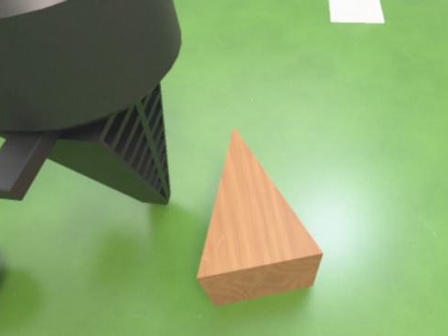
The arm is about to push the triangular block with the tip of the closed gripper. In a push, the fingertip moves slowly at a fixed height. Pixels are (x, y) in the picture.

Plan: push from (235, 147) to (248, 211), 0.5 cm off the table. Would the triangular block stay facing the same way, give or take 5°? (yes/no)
yes
